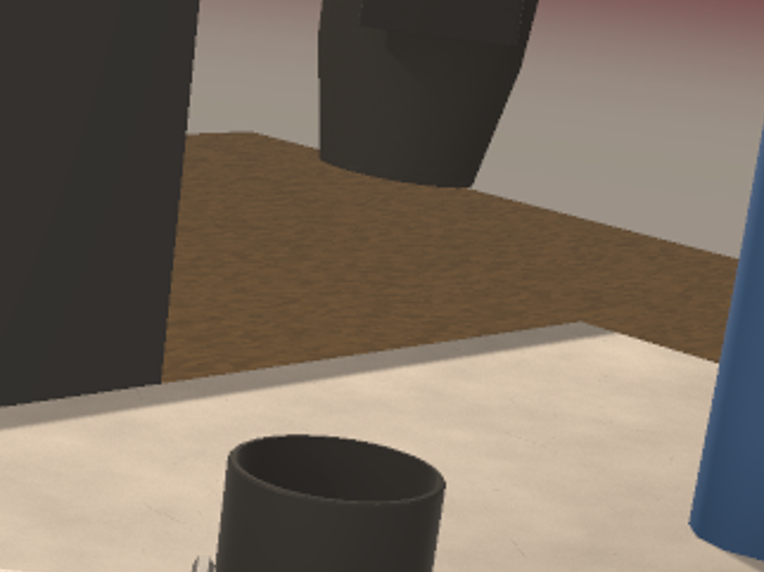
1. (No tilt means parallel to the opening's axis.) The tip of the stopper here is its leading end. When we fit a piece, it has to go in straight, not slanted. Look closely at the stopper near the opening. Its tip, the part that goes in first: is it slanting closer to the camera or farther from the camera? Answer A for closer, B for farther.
A

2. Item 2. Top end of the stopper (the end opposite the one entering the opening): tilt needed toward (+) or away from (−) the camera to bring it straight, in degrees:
2.1°

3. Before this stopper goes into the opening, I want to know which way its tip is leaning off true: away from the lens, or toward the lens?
Toward the lens

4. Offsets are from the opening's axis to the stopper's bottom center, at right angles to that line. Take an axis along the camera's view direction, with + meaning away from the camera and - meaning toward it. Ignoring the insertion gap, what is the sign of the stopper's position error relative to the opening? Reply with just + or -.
+

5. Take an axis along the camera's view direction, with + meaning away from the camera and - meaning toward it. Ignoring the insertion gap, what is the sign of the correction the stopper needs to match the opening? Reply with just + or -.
-

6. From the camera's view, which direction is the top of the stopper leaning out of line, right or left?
Right

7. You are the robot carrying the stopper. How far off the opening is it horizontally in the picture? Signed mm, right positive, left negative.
+2.8 mm
